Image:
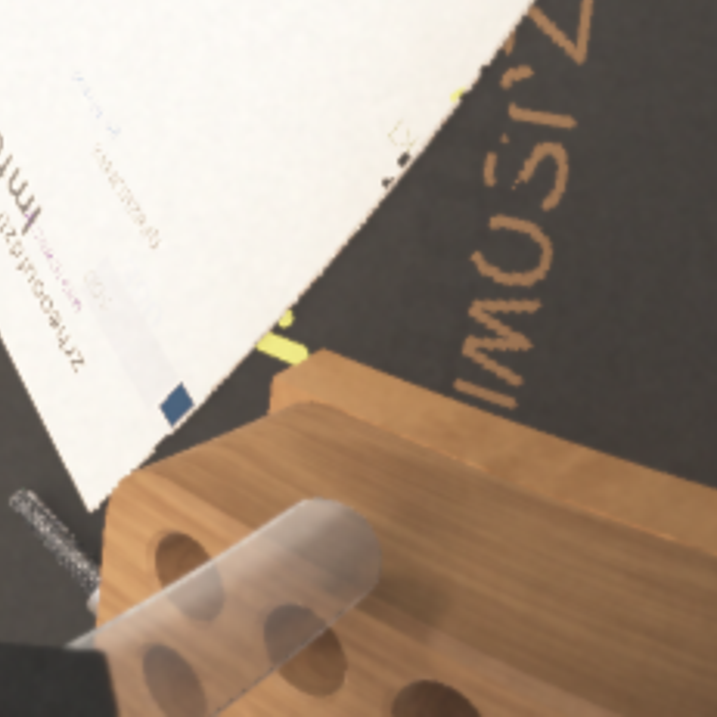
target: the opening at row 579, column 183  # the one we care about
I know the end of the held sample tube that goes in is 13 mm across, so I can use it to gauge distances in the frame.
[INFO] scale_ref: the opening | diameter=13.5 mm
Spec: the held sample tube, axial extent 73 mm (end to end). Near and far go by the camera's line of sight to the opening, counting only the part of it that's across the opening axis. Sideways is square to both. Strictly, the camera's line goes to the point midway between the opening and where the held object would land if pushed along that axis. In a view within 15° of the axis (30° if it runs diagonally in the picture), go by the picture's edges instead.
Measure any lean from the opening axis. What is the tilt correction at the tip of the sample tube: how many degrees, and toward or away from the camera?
10° toward the camera
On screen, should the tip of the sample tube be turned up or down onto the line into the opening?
down
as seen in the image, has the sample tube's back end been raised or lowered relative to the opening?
it's been lowered.
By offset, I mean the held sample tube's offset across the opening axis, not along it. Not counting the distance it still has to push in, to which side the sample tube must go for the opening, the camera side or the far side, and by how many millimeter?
To the far side, 32.7 mm.
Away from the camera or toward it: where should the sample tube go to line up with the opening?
Away from it
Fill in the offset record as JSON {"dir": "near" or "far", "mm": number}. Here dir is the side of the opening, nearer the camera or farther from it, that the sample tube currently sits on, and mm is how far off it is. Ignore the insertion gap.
{"dir": "near", "mm": 32.7}
